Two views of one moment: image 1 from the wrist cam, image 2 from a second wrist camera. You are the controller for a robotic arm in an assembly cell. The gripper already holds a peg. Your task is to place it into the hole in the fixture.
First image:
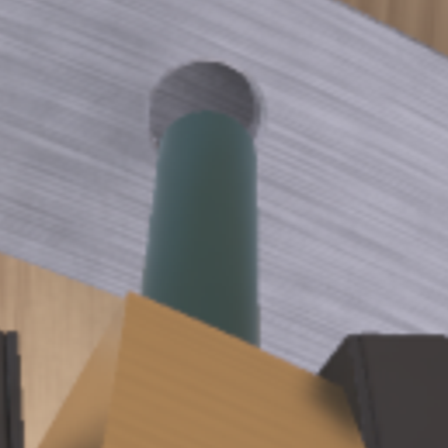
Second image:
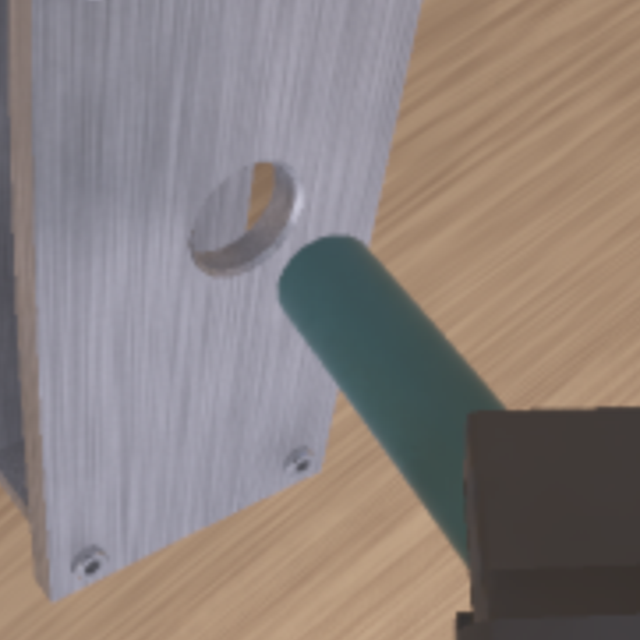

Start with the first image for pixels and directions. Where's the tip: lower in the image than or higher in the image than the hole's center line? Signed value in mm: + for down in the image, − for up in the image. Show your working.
Tip at (207, 154), hole at (206, 117)
Gap along the axis ≈ 14.8 mm
Pushed straight in, it lands at (185, 119)
Its miss has a component of 4.0 px down in the image
Scale that way ≈ 7.96 px/mm
Offset = 4.0 / 7.96 = 0.5 mm
Answer: +0.5

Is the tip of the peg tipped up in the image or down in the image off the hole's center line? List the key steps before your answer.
Tip at (207, 154)
30 mm back along its center line: (198, 312)
If it were straight, that would be at (269, 256)
The difference has a component of 65.3 px down in the image
At about 10.81 px/mm, that's 65.3 / 10.81 = 6.0 mm
Its back end leans asin(6.0 / 30) = 12° that way, so its tip points up in the image
Answer: Up

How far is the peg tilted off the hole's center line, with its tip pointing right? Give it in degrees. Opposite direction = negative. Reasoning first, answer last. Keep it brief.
Tip at (207, 154)
30 mm back along its center line: (198, 312)
If it were straight, that would be at (269, 256)
The difference has a component of 59.8 px left
At about 11.34 px/mm, that's 59.8 / 11.34 = 5.3 mm
Its back end leans asin(5.3 / 30) = 10° that way, so its tip points right
Answer: +10
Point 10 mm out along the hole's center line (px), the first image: (222, 140)
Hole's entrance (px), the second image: (248, 220)
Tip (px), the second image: (326, 280)
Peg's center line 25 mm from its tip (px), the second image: (447, 434)
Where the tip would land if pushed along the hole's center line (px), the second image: (240, 206)
